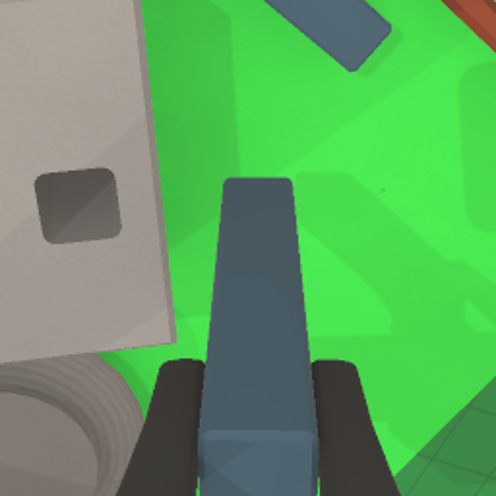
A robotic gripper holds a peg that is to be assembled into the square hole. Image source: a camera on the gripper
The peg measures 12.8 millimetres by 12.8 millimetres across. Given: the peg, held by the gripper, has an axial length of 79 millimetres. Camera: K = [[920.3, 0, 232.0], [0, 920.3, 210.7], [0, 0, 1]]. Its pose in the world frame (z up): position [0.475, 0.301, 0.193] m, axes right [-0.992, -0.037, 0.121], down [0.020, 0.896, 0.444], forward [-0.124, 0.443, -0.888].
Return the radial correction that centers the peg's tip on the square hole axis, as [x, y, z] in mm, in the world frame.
[33.0, -0.3, 0.0]
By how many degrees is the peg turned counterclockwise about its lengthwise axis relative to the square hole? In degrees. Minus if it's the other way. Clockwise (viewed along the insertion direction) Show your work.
Across its tip, its midline runs from x=227, y=207 to x=288, y=207
Matched to the square hole, that would run from x=227, y=209 to x=288, y=206
So it's rolled about 3° clockwise
So: -3
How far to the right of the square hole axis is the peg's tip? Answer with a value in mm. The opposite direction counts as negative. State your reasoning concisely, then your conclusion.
Tip at x=258, y=207, square hole at x=78, y=206
Gap along the axis ≈ 1.4 mm
Pushed straight in, it lands at x=256, y=204
Its miss has a component of 176.9 px right
Scale that way ≈ 5.41 px/mm
Offset = 176.9 / 5.41 = 32.7 mm
So: 32.7
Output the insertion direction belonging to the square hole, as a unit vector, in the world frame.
[0.00, 0.00, -1.00]
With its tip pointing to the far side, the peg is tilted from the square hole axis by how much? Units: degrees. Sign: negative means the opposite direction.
5
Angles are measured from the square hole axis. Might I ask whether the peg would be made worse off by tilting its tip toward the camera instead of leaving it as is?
No
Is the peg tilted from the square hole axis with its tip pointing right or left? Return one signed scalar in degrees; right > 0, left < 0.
8
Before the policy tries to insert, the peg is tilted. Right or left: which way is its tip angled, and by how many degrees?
Right, 8 degrees
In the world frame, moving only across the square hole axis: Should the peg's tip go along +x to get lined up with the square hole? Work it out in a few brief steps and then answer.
Move right ≈ -32.7 mm, along [-0.99, -0.13, 0.00]
Move to the far side ≈ -4.5 mm, along [-0.13, 0.99, 0.00]
x: -32.7 × -0.99 + -4.5 × -0.13 = 33.0 mm
So: Yes
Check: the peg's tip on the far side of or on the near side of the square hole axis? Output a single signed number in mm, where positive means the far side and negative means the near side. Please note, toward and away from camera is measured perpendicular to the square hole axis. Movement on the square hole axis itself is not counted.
4.5
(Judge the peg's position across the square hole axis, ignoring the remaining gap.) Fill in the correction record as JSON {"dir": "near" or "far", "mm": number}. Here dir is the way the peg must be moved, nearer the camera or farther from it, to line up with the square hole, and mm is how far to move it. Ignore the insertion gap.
{"dir": "near", "mm": 4.5}
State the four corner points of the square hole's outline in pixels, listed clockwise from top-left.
x=32, y=174, x=113, y=166, x=123, y=237, x=44, y=245
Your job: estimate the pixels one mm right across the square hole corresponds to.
5.5
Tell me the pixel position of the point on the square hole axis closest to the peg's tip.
x=78, y=210
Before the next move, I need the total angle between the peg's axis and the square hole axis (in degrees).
9
